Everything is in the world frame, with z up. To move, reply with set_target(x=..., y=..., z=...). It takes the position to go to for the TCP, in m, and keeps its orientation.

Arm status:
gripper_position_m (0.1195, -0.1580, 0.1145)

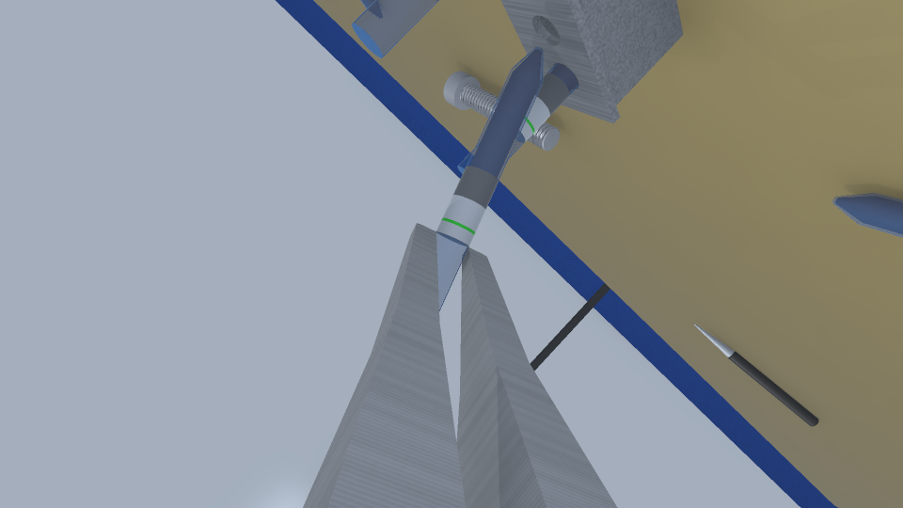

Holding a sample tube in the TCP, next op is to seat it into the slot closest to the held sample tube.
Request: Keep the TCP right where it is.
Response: set_target(x=0.1195, y=-0.1580, z=0.1145)
